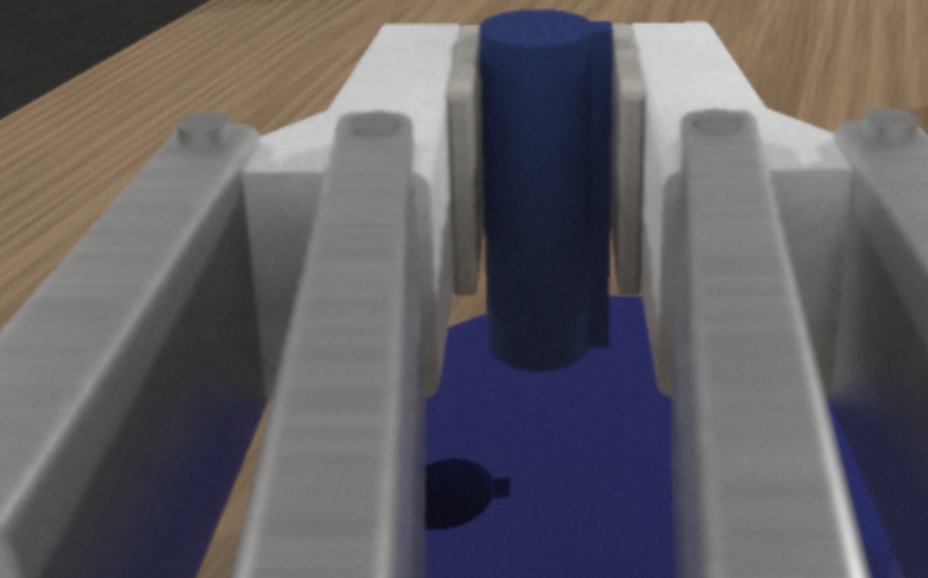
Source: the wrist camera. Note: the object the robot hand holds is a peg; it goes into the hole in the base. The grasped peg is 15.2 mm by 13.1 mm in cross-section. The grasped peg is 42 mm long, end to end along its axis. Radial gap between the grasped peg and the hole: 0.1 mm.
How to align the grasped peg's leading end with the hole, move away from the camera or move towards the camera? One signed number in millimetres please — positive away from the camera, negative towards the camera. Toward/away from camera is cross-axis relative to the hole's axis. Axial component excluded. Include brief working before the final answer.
Tip at (539, 339), hole at (446, 492)
Gap along the axis ≈ 25.0 mm
Pushed straight in, it lands at (558, 498)
Its miss has a component of 25.7 px towards the camera
Scale that way ≈ 5.31 px/mm
Offset = 25.7 / 5.31 = 4.8 mm
Answer: 4.8
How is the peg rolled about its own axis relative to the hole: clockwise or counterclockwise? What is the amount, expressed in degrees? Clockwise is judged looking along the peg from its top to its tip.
Clockwise, 1°
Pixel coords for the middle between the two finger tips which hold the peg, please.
(546, 113)
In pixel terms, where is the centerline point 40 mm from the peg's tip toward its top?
(536, 39)
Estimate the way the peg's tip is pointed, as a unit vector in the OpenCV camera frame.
[0.01, 0.95, 0.33]
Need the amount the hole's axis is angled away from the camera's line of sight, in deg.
49°
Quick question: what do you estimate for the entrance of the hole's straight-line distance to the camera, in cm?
16.5 cm
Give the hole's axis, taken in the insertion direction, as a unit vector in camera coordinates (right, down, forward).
[0.10, 0.94, 0.33]
